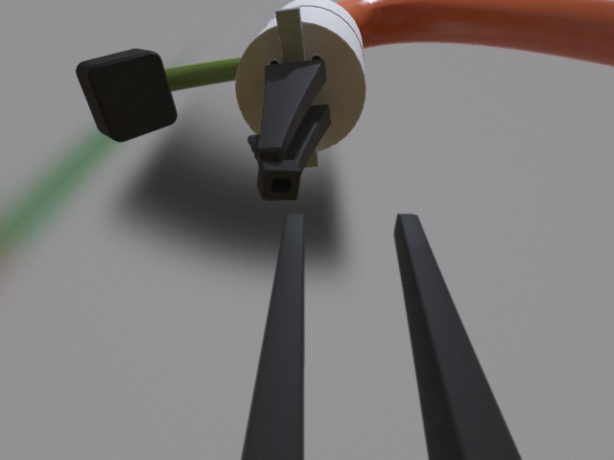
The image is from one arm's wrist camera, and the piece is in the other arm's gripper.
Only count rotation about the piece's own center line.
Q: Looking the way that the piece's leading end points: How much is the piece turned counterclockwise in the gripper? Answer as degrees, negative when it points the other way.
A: 16
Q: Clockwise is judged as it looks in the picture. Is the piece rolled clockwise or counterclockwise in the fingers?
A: Clockwise
